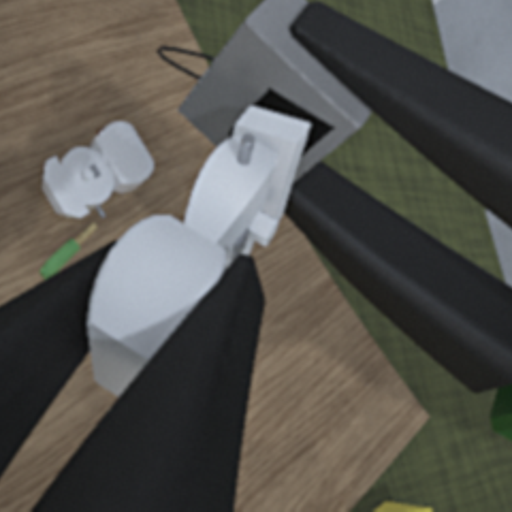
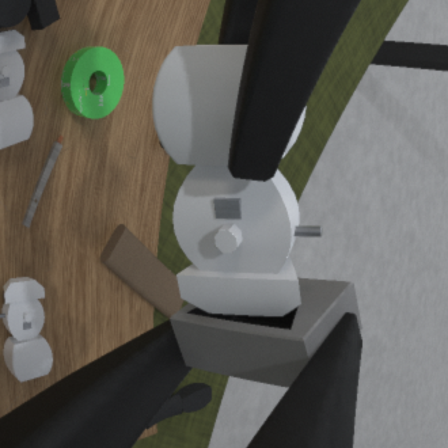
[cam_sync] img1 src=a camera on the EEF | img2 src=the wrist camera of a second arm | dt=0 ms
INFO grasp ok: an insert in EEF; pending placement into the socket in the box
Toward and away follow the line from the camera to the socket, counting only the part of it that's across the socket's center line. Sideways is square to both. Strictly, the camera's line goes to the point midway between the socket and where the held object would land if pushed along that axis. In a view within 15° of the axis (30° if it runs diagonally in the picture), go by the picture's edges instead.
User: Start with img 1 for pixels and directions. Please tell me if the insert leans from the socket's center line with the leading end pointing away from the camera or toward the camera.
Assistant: Away

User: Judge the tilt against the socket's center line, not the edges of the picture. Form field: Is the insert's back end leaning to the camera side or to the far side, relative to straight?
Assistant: The back end leans 6° to the camera side.

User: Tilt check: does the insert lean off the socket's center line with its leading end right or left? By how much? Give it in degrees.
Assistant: 0°

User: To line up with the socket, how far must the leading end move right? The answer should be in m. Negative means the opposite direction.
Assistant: -0.0020

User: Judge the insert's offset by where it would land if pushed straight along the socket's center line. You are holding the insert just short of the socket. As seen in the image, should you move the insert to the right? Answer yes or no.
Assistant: No

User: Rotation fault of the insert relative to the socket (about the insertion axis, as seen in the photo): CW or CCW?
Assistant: CCW

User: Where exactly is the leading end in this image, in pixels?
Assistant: (279, 142)

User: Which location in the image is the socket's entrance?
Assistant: (273, 135)

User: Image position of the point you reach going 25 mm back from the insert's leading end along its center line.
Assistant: (226, 216)

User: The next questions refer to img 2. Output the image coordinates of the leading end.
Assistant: (248, 306)

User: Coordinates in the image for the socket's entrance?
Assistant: (249, 307)

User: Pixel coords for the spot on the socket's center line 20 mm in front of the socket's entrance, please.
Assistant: (233, 238)

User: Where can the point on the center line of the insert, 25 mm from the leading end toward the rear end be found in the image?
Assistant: (236, 218)

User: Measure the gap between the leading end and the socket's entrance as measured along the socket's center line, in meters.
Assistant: 0.0013 m

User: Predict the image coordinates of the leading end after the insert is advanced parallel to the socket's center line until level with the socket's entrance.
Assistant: (249, 311)

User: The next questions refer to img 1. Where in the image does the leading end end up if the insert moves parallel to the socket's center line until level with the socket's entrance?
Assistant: (281, 138)
